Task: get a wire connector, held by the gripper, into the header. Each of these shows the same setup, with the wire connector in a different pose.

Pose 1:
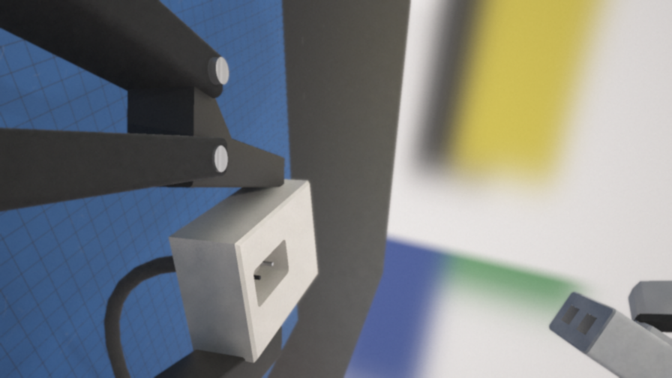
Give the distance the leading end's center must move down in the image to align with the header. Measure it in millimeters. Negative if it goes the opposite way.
-1.5
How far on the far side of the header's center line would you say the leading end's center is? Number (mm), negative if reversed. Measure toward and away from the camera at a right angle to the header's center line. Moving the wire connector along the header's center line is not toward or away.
-3.6

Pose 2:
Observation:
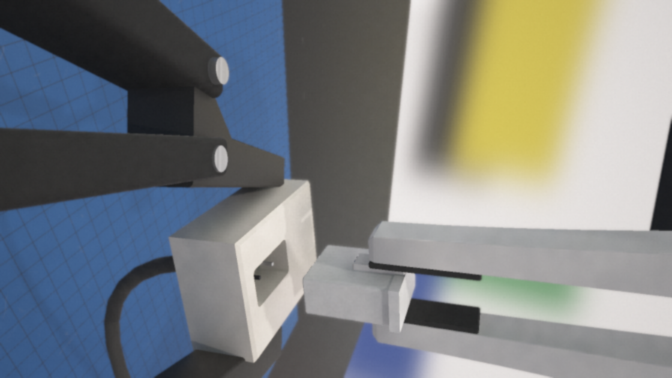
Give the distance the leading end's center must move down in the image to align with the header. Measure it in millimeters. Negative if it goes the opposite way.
0.0
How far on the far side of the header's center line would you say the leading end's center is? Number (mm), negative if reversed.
0.0
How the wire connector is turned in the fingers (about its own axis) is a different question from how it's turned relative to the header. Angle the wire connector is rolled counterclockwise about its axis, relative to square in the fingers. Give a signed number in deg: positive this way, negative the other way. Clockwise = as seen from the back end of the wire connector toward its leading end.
0

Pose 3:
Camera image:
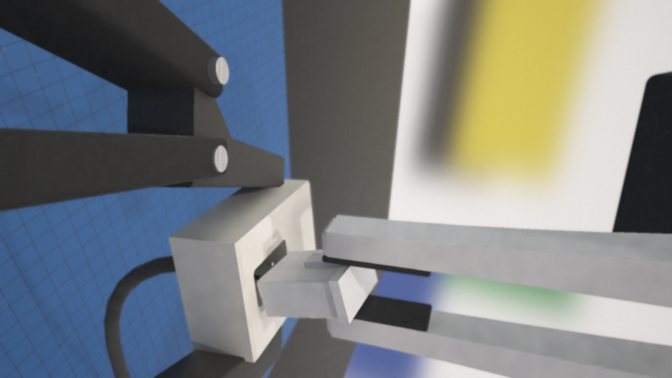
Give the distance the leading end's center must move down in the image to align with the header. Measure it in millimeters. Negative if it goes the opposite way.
-2.1
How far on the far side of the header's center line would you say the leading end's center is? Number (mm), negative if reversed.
+0.6
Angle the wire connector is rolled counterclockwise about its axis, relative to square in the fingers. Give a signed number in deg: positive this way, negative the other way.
-4

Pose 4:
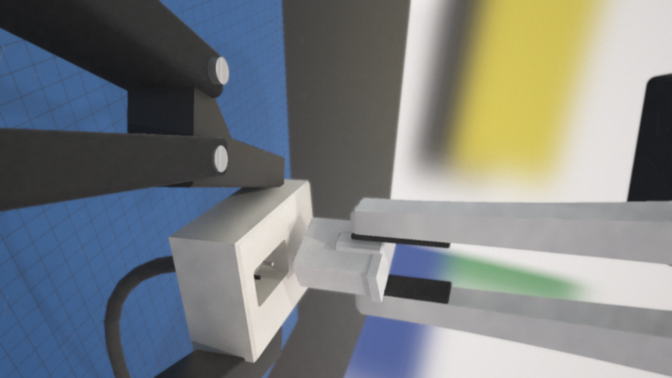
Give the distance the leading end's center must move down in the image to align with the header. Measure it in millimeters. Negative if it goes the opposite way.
+5.5
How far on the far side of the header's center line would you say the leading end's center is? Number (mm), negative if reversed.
+7.9
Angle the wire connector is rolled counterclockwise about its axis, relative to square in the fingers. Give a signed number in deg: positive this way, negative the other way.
+22

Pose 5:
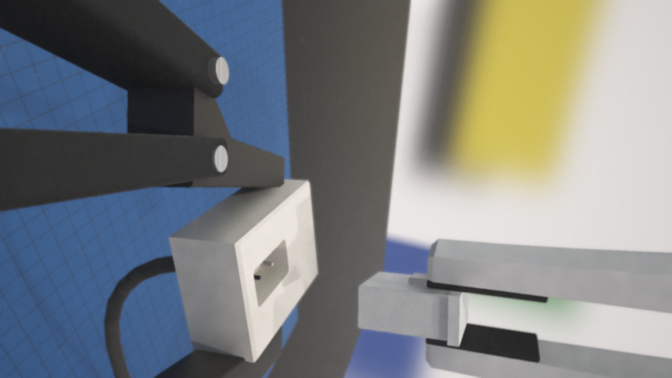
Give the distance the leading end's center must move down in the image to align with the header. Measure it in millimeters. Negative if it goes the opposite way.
-2.8
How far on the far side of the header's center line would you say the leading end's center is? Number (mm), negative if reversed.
+3.0
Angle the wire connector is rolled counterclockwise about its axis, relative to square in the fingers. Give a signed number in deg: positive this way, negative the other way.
-19

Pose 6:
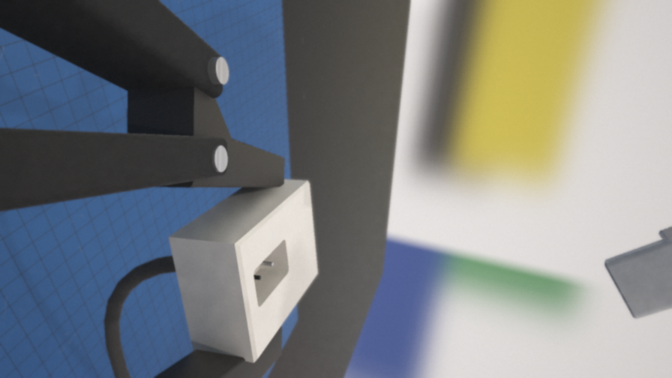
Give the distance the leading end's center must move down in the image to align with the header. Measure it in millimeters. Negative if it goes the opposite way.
+4.6
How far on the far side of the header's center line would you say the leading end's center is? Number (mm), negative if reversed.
-9.0
